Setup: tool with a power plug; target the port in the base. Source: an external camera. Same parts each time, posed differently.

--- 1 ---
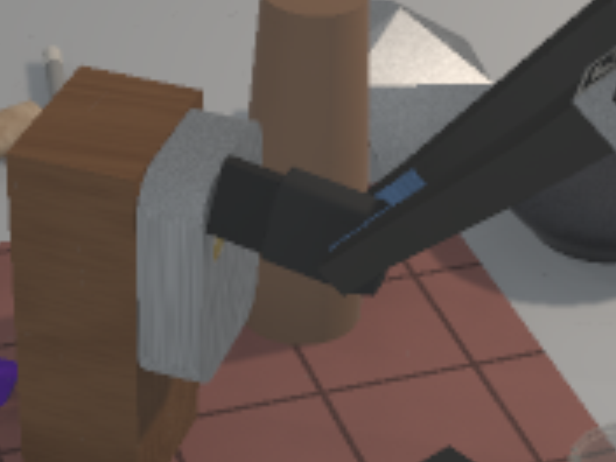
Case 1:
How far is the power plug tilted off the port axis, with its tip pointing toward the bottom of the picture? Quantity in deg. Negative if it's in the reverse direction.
-8
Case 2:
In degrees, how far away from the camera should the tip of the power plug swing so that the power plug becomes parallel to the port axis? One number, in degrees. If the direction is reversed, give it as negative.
4
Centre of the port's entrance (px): (220,220)
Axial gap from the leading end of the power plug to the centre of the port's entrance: 1.9 mm

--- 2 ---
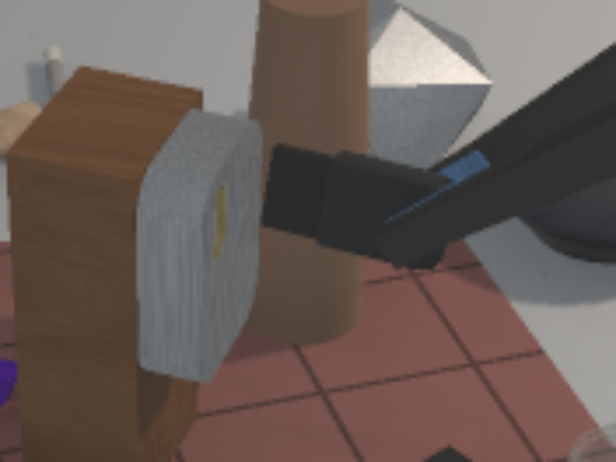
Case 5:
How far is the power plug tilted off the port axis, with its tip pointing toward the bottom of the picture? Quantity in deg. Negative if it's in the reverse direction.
-2
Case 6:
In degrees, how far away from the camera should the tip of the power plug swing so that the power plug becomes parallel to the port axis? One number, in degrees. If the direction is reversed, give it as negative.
-1
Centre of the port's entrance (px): (220,220)
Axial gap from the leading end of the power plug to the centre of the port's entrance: 14.7 mm

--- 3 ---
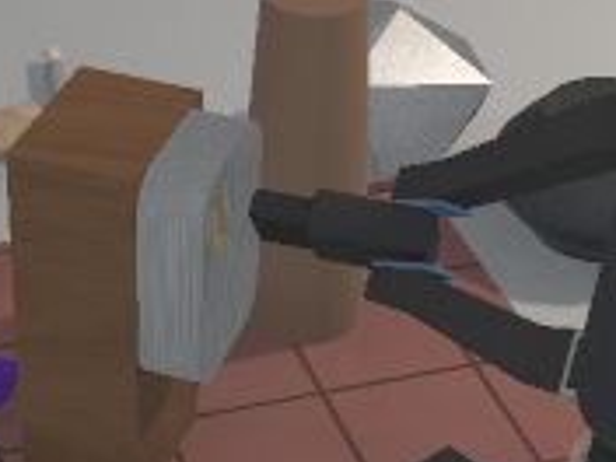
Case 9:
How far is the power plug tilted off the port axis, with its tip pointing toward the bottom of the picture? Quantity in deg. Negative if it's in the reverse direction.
2
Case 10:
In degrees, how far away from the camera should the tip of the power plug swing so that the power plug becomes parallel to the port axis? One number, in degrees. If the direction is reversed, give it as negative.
2
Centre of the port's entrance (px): (220,220)
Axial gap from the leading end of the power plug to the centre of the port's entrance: 11.2 mm

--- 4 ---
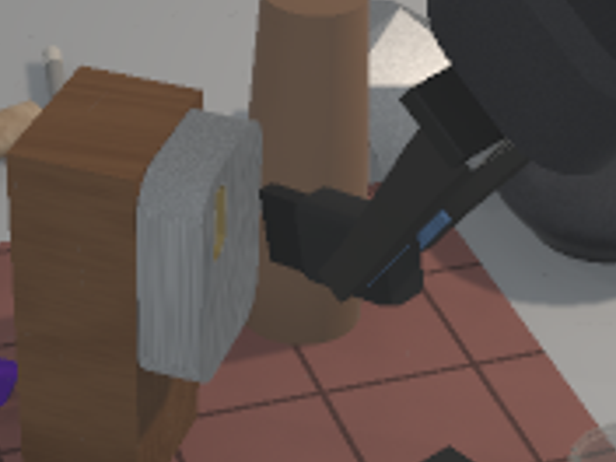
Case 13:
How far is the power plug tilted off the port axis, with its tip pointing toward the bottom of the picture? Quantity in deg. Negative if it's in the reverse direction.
-5
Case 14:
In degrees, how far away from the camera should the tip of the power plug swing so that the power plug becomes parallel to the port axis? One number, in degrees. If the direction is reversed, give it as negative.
-29
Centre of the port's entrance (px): (220,220)
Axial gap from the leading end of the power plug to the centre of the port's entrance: 14.1 mm

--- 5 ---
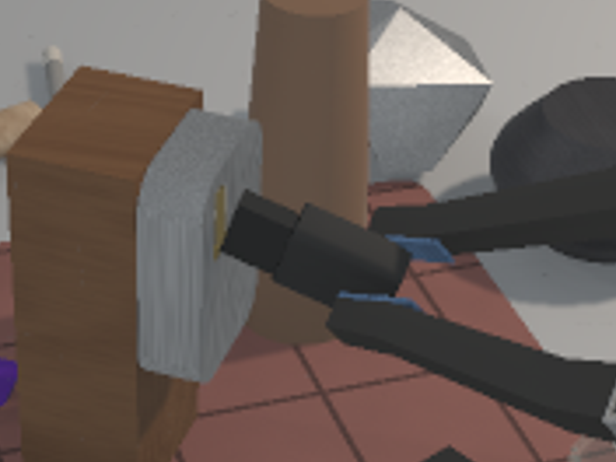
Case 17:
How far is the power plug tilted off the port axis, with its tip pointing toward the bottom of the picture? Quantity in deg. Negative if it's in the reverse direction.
-12
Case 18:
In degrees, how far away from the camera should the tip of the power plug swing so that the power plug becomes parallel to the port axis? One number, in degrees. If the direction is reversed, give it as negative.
14
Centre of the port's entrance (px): (220,220)
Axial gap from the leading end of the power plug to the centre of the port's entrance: 3.7 mm

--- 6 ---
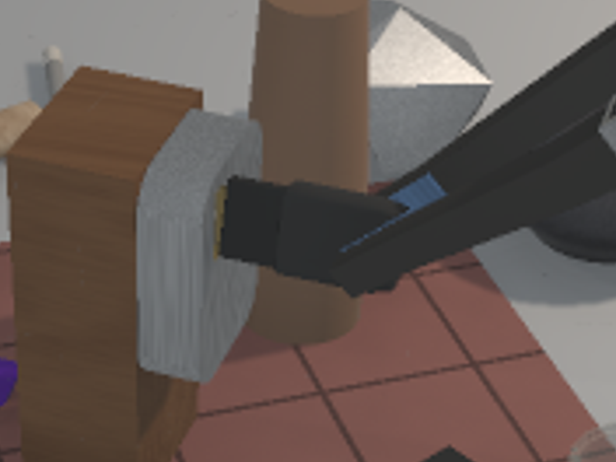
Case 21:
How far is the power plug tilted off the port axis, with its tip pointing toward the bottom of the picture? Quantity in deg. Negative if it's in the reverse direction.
1
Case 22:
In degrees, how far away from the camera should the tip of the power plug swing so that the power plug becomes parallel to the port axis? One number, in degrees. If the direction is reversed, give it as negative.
1
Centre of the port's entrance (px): (220,220)
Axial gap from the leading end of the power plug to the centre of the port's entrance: 2.0 mm
